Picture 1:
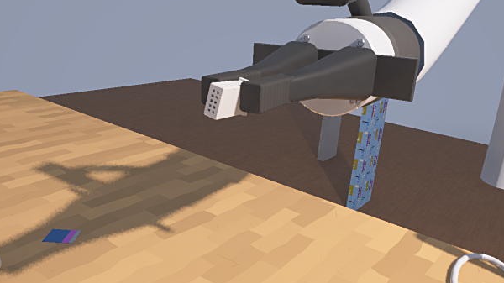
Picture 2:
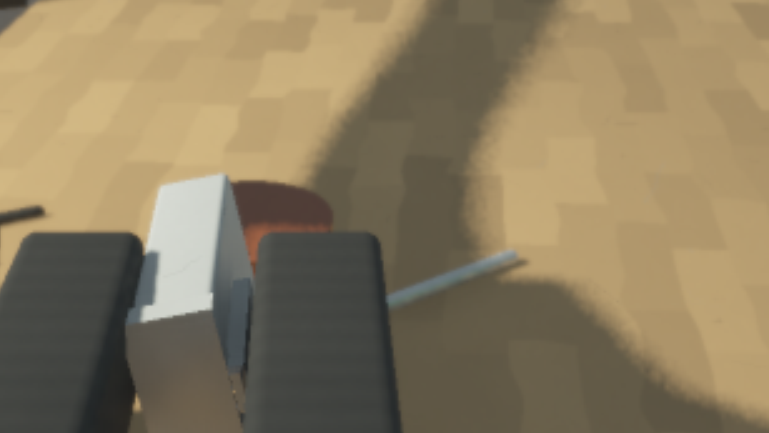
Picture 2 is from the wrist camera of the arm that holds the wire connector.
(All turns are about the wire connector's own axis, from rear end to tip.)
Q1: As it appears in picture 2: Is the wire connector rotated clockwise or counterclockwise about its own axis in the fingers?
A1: Counterclockwise
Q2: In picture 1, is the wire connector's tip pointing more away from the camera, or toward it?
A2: Toward
